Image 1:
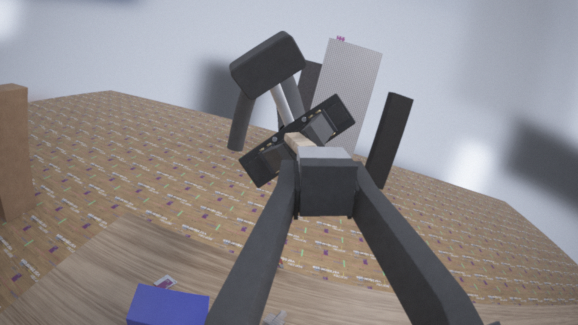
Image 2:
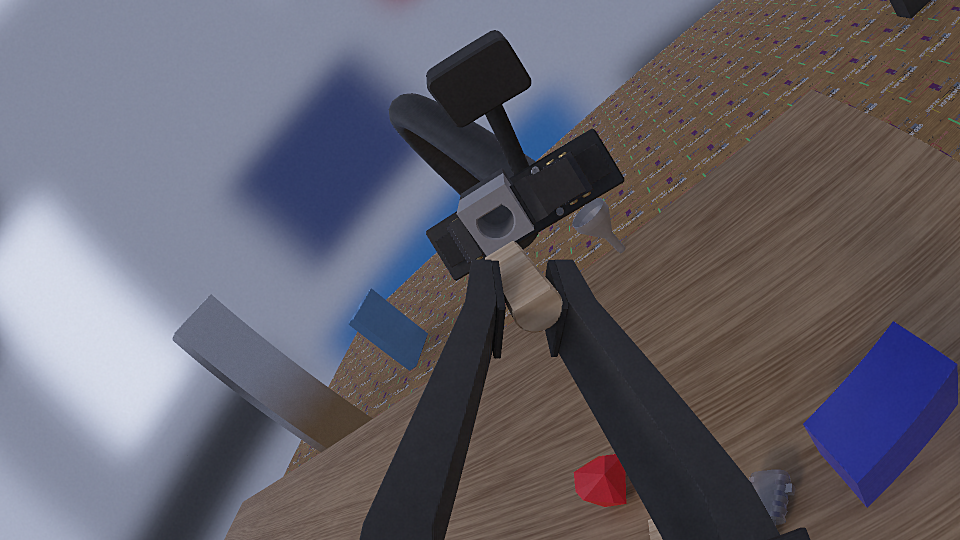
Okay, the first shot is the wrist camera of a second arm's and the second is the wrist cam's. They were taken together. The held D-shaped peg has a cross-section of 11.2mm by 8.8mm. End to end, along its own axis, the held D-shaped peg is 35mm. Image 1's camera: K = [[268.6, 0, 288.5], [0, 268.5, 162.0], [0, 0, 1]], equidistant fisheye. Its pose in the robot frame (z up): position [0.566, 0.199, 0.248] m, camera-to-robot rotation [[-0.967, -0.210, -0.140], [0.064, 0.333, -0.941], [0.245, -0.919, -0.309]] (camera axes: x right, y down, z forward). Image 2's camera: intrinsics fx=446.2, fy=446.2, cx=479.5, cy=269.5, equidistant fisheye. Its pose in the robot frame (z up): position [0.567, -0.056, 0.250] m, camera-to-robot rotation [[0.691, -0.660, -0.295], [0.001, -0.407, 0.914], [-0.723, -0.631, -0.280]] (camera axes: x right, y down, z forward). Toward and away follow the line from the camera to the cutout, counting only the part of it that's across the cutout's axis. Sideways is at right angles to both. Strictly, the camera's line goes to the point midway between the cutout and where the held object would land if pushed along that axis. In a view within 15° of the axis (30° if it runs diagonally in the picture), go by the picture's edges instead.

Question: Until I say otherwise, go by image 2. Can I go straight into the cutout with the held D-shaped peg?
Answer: Not yet. Swing the held D-shaped peg's tail end 10.5 degrees left and 5.2 degrees farther from the camera, pivoting on its tip. Turn it 3.5 degrees counterclockwise, as seen from its tail end. Move the held D-shaped peg 1.9 mm left. Then guide it straight in.
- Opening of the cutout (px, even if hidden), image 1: [318, 168]
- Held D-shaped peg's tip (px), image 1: [308, 151]
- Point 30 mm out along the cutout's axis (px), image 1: [311, 149]
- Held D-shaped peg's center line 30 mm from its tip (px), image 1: [294, 139]
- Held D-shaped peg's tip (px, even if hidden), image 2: [503, 257]
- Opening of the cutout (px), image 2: [495, 221]
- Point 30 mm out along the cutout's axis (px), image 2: [497, 257]
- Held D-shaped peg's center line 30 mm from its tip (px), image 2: [532, 300]
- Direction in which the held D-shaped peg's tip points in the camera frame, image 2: [-0.16, -0.34, 0.93]
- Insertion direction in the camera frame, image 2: [0.02, -0.44, 0.90]
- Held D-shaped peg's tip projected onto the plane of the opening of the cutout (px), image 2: [501, 221]
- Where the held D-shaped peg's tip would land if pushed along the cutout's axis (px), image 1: [314, 170]
